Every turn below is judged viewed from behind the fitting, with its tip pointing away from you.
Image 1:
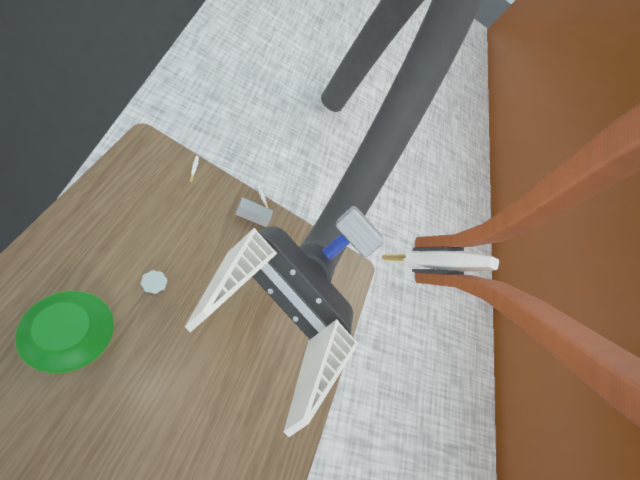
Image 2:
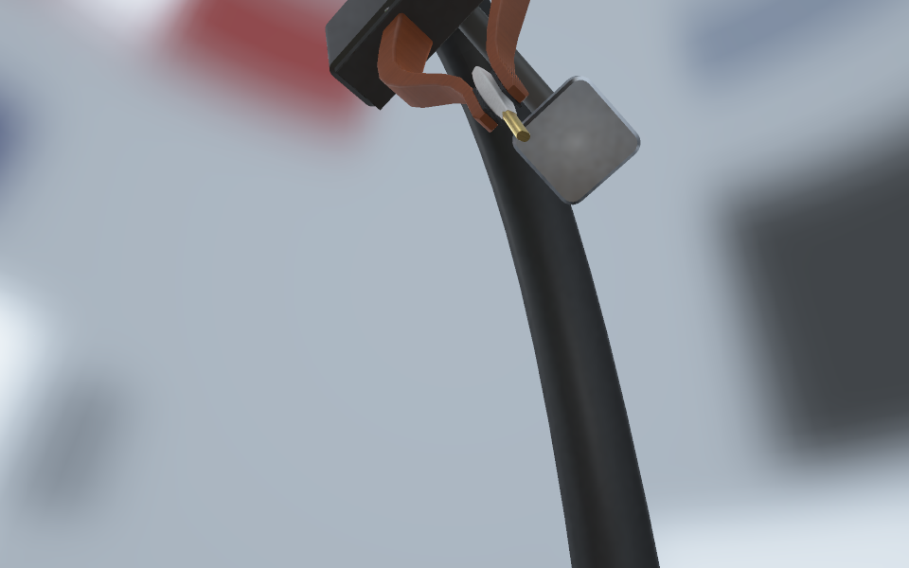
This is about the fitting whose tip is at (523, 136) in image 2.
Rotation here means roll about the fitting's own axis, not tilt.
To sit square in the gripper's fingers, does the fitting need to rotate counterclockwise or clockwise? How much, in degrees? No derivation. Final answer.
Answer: 17 degrees counterclockwise
